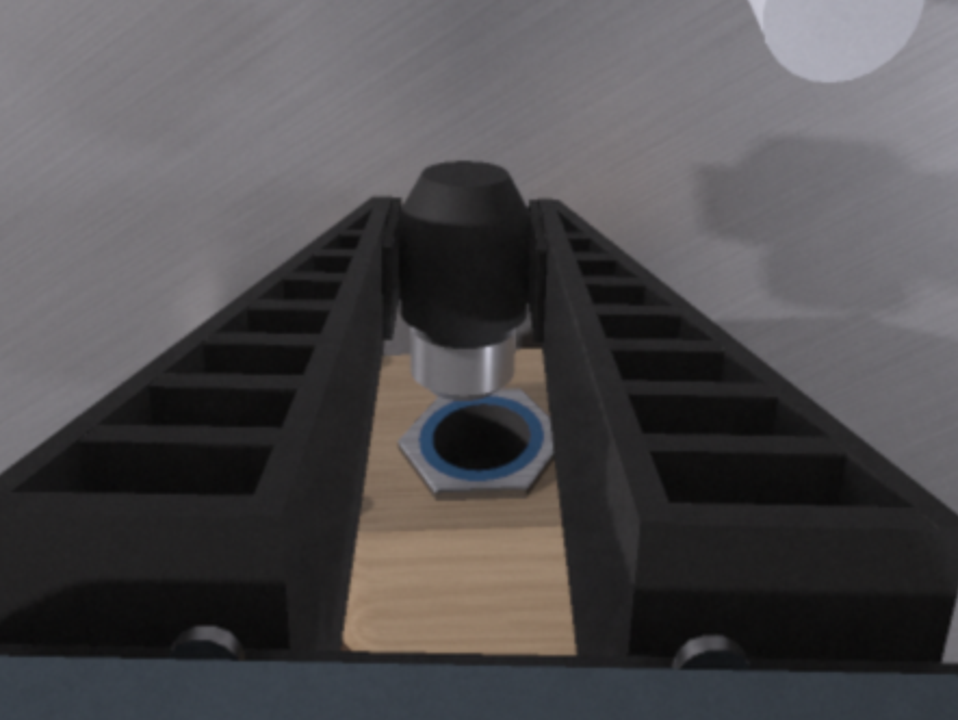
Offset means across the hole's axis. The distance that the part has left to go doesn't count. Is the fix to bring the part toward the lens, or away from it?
Away from the lens, 4 mm.
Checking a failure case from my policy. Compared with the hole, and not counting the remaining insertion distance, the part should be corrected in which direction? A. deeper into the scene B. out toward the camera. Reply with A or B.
A
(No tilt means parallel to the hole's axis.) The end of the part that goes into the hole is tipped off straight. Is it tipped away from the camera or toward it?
toward
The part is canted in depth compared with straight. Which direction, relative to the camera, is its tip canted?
Toward the camera
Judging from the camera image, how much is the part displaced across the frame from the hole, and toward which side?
2 mm toward the left
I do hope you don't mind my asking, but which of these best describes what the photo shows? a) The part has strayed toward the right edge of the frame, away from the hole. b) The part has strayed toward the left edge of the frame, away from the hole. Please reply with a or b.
b
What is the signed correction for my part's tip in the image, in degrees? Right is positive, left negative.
6°
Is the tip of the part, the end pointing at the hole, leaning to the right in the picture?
No
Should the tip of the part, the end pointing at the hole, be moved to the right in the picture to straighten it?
Yes
